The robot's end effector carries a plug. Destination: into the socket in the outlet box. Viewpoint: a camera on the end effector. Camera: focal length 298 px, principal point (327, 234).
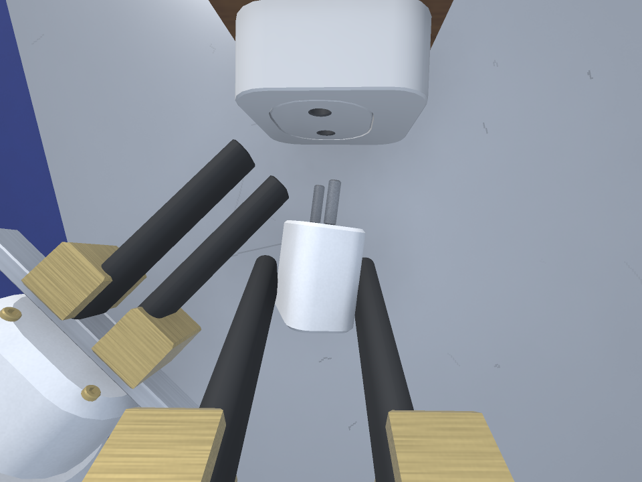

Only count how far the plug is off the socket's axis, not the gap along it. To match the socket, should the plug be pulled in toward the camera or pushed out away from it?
Pulled in
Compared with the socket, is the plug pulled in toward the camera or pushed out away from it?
Pushed out
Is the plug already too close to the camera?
No
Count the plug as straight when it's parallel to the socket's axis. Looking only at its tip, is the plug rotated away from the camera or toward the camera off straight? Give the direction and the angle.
Away from the camera, 2°
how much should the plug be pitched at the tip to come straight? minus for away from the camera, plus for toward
+2°
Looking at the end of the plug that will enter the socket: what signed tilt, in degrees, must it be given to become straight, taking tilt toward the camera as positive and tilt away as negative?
2°
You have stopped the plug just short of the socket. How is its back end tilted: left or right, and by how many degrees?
Left, 6°
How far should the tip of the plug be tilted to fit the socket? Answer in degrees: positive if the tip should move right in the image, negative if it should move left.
-6°
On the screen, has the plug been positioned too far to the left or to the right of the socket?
It has been positioned too far to the right.
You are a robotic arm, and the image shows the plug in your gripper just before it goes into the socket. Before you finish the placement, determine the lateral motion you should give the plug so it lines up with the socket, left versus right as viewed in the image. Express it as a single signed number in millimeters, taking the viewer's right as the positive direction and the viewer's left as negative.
-1.7 mm
